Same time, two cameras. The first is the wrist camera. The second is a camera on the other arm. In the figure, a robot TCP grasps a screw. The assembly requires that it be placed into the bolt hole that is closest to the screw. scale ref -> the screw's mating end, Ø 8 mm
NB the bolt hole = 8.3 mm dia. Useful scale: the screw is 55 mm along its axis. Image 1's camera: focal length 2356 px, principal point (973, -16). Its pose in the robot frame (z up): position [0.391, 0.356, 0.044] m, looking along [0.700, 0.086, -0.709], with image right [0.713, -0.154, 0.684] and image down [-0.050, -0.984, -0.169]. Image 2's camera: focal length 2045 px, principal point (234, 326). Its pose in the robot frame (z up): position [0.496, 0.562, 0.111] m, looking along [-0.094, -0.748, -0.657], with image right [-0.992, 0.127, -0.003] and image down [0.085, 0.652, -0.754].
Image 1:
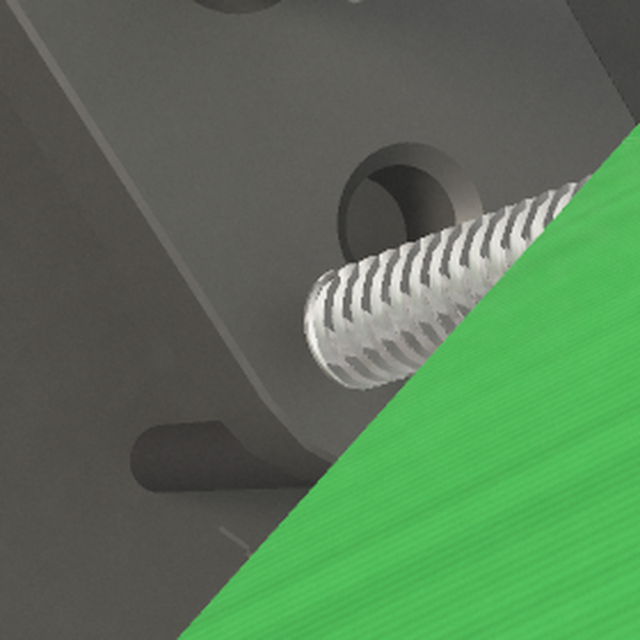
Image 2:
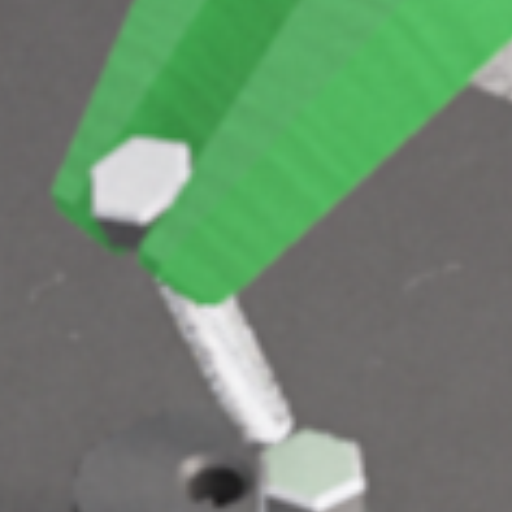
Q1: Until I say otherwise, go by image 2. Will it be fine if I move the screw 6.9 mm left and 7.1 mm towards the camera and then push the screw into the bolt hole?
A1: No. Swing the screw's back end 17° right and 11° away from the camera, pivoting on its tip. Then make that move, and guide it straight in.
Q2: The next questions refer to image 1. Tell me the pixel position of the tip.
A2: (347, 331)
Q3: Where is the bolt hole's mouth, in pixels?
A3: (412, 224)
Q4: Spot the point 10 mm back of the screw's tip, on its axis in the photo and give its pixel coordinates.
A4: (466, 289)
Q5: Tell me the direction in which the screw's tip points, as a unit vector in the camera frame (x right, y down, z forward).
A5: [-0.84, 0.32, 0.44]
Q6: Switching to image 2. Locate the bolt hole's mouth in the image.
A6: (215, 479)
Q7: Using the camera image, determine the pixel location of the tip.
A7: (264, 425)
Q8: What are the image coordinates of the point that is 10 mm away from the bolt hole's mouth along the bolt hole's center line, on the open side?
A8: (214, 428)
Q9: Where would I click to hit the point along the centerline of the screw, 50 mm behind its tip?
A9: (151, 203)
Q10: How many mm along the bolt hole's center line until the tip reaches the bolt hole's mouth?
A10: 3.8 mm
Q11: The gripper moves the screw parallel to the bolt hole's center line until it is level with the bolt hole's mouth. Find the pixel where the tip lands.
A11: (264, 444)
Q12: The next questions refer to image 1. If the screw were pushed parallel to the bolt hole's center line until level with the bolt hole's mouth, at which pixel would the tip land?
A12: (317, 334)
